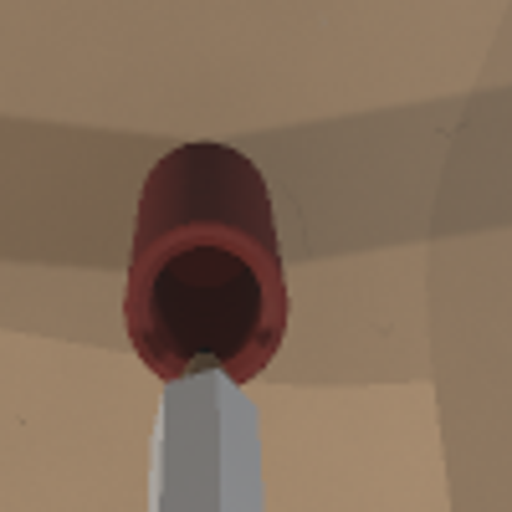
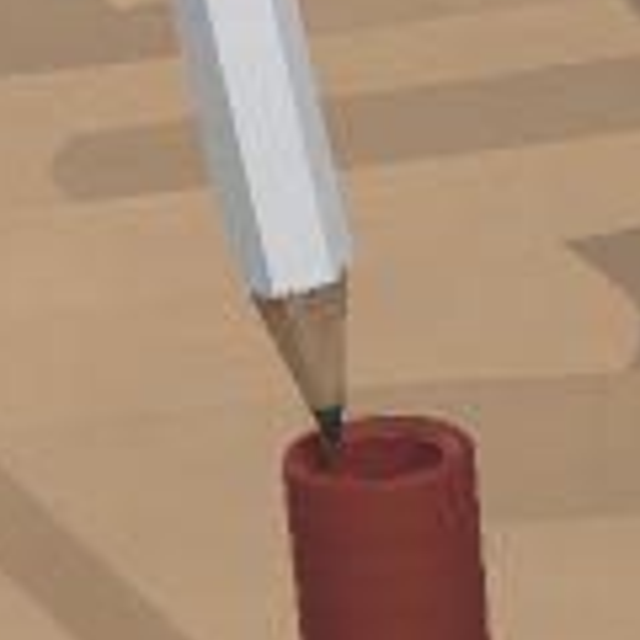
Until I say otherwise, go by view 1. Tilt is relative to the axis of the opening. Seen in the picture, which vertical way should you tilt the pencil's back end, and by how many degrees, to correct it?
Up, 8°

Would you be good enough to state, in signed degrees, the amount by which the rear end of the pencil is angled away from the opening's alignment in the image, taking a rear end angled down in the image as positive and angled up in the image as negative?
+8°

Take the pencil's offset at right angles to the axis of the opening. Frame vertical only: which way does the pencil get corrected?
Toward the top

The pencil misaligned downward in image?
Yes
